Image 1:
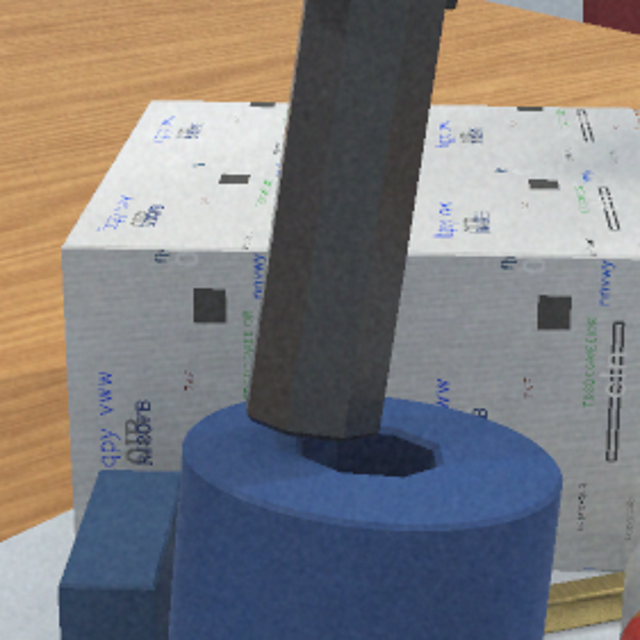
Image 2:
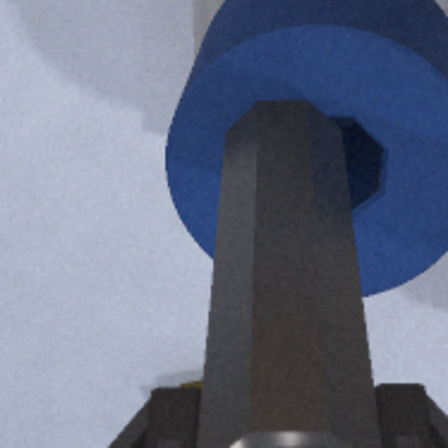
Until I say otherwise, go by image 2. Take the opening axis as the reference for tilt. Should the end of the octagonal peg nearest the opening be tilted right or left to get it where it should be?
right

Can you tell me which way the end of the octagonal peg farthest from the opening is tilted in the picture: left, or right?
Right

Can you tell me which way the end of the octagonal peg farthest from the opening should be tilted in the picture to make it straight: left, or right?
Left

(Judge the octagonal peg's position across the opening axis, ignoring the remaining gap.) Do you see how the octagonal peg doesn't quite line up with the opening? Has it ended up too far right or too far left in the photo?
It's ended up too far left.

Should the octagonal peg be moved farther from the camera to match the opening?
Yes

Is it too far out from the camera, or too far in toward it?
Too far in toward the camera, 5.4 mm.
